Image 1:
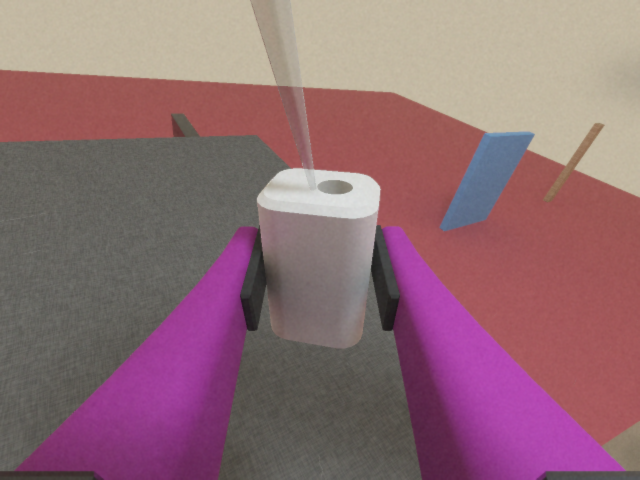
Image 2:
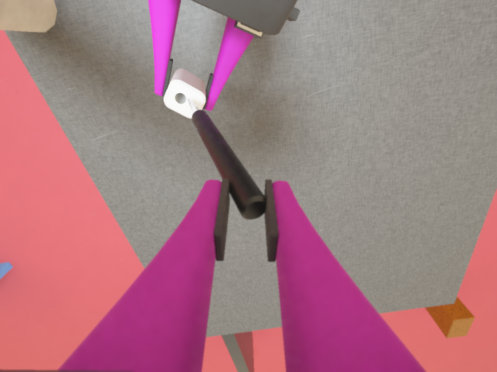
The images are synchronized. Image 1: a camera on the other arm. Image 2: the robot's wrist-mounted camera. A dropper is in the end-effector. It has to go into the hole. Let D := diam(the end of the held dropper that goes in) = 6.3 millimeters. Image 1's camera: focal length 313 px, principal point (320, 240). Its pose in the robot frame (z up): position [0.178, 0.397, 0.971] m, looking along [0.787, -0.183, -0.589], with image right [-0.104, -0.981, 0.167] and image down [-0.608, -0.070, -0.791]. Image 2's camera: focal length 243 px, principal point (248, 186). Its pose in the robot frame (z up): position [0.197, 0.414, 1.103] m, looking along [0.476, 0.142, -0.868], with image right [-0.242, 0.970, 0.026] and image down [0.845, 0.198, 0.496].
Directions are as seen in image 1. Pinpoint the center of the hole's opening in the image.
(335, 186)

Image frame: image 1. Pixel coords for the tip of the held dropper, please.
(313, 188)

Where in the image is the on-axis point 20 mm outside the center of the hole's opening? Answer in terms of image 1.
(339, 73)

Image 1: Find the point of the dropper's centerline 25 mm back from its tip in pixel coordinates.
(279, 39)

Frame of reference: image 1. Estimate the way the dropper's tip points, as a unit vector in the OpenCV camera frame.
[0.19, 0.78, 0.60]

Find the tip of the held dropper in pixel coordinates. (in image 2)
(188, 98)

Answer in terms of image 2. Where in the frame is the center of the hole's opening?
(180, 98)

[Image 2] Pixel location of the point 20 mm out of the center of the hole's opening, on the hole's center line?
(178, 108)

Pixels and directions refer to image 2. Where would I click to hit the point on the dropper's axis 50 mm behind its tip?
(205, 127)

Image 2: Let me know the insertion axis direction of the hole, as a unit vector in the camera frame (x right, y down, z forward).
[-0.15, -0.58, 0.80]

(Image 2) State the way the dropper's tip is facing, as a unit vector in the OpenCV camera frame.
[-0.36, -0.55, 0.76]

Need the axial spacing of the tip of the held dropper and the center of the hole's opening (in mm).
0.3 mm

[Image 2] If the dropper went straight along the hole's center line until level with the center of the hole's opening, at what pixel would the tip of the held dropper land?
(188, 98)

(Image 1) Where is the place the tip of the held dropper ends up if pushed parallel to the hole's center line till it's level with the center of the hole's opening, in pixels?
(313, 190)

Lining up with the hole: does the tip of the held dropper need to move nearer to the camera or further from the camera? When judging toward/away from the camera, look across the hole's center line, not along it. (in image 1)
further

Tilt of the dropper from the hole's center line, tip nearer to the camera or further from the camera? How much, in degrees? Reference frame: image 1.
further, 4°

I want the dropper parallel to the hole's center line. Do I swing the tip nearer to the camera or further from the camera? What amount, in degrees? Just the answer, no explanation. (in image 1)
nearer, 4°

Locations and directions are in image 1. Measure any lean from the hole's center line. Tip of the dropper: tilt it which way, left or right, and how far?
11° to the left
